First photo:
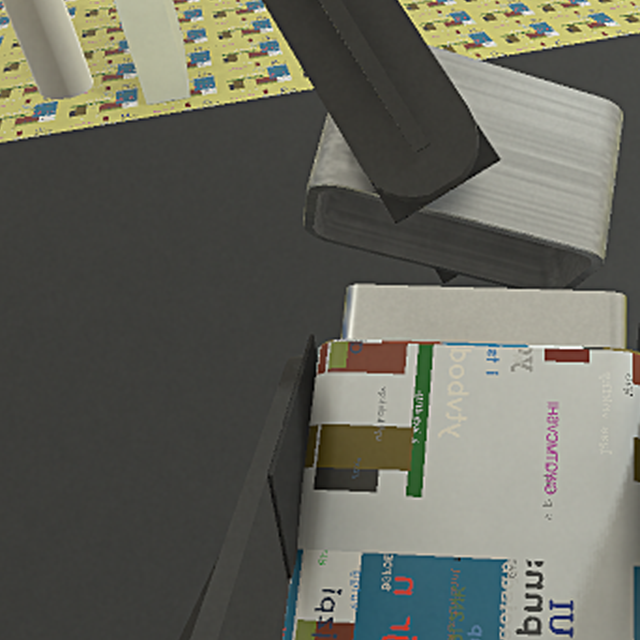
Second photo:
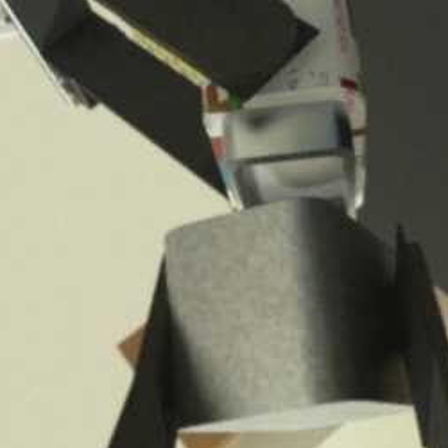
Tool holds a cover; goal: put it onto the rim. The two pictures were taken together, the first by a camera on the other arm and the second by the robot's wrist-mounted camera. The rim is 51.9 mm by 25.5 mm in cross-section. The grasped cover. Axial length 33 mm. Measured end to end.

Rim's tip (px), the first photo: (489, 307)
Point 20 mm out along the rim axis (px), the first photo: (494, 212)
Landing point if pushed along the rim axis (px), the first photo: (445, 304)
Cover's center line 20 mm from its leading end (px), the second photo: (308, 347)
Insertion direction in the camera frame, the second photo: [-0.10, -0.88, 0.47]
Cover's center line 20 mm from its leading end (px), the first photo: (467, 158)
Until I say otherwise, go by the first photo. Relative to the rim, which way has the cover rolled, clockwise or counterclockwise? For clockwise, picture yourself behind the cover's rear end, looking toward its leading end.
Counterclockwise
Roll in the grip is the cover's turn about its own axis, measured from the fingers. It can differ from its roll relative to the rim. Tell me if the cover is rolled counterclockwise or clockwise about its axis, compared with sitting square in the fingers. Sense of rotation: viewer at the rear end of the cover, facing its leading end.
Counterclockwise
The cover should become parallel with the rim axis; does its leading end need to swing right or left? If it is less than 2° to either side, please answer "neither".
Right
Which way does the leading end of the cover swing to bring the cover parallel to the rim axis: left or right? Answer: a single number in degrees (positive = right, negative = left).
7
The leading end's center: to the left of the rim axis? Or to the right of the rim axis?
Left
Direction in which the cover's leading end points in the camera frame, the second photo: [-0.14, -0.92, 0.36]
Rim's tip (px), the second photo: (297, 210)
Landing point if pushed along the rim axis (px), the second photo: (290, 194)
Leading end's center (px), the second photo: (295, 247)
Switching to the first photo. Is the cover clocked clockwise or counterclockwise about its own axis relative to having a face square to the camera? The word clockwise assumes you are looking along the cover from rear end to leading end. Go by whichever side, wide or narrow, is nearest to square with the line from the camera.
Counterclockwise
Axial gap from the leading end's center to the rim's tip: 0.0120 m
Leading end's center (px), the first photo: (449, 246)
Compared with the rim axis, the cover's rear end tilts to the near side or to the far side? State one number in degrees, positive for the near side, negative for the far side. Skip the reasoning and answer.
-1
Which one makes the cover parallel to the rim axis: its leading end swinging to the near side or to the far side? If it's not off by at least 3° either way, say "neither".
neither
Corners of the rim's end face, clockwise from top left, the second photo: (220, 160), (355, 145), (355, 248), (253, 259)
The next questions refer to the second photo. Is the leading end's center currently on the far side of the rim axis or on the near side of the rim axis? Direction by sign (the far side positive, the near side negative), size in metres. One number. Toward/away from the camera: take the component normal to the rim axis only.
-0.0085
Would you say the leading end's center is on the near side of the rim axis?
Yes
